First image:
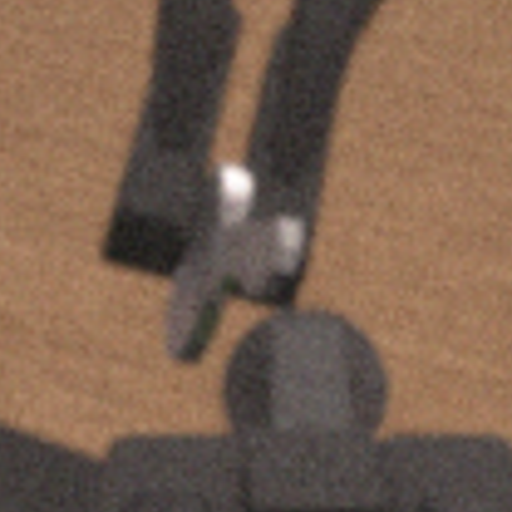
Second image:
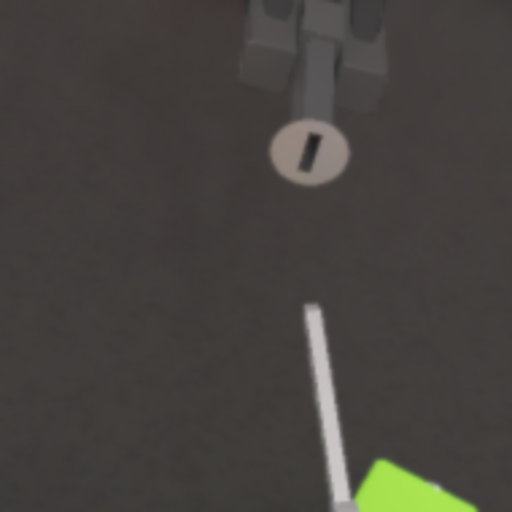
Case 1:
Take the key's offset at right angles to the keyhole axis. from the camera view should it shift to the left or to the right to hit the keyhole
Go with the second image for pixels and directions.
to the left
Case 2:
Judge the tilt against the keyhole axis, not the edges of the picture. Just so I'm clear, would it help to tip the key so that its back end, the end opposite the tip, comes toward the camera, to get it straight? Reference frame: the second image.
Yes
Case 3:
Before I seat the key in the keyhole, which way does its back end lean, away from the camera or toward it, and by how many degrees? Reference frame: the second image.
Away from the camera, by 17 degrees.
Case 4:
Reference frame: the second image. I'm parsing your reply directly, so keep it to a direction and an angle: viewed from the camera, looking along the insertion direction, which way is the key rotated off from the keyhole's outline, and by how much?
counterclockwise 15°
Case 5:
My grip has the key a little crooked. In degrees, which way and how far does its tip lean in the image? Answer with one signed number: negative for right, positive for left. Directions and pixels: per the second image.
9°
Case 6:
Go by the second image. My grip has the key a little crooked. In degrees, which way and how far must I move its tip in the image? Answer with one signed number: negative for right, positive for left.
-9°
